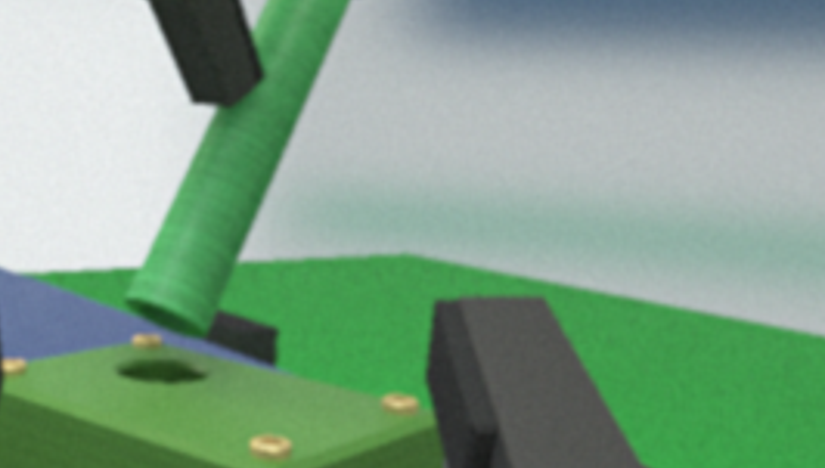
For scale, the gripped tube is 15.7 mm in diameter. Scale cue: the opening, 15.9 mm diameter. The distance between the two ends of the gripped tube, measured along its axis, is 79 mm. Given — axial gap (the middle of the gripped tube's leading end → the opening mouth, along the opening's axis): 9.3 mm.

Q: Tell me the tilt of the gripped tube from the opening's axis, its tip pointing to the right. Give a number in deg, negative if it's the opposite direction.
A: -21
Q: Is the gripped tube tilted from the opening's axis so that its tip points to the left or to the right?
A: left
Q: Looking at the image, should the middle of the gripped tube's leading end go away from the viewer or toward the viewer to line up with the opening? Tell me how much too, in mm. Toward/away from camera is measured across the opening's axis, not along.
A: Can't tell exactly from this view: probably between 6.0 mm toward and 4.0 mm away. I'd look again from closer, or from another side.
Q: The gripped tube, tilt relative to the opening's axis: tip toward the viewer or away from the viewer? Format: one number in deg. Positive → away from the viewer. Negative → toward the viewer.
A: -26
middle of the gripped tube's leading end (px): (164, 318)
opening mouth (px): (162, 370)
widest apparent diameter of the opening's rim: 89 px
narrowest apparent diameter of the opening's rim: 22 px
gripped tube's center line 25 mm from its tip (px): (219, 198)
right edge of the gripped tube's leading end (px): (205, 335)
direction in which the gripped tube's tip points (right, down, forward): [-0.39, 0.84, -0.38]
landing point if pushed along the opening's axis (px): (162, 370)
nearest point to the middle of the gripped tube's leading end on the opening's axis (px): (165, 318)
